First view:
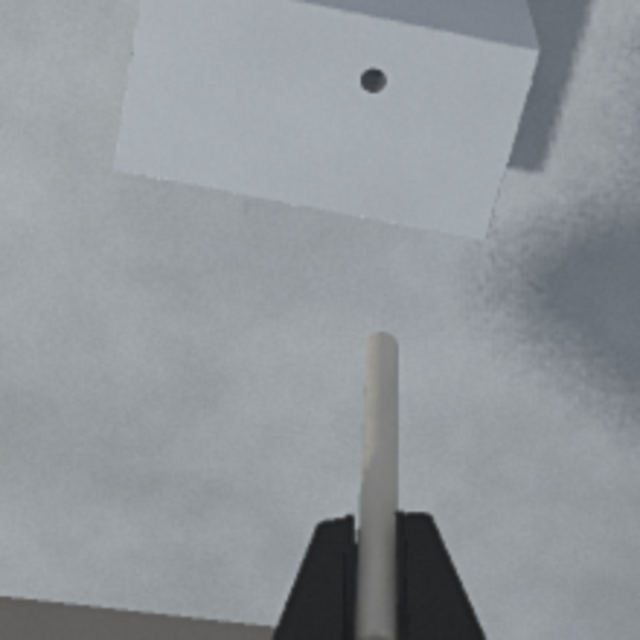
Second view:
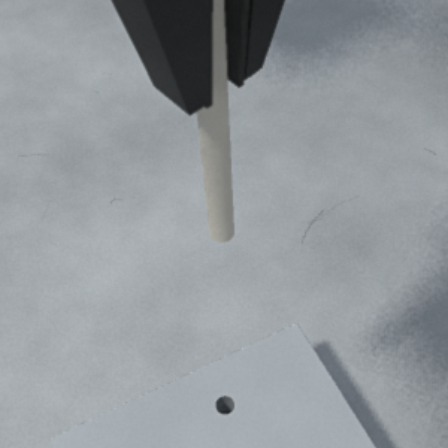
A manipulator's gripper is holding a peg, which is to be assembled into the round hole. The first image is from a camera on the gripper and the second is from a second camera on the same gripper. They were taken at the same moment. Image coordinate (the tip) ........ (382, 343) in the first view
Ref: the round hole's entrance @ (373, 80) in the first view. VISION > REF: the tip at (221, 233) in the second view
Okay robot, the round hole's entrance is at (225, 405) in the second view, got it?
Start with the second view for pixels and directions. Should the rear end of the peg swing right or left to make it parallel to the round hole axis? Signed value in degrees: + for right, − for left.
0.3

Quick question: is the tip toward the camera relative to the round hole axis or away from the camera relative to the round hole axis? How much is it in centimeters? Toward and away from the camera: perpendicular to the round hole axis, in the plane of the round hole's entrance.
Away, 0.13 cm
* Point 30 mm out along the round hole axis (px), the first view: (369, 160)
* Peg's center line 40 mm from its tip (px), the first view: (376, 614)
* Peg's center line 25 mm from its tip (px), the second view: (213, 117)
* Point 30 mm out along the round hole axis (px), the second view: (220, 359)
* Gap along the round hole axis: 7.60 cm
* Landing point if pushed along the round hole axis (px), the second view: (233, 399)
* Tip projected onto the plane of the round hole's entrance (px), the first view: (387, 81)
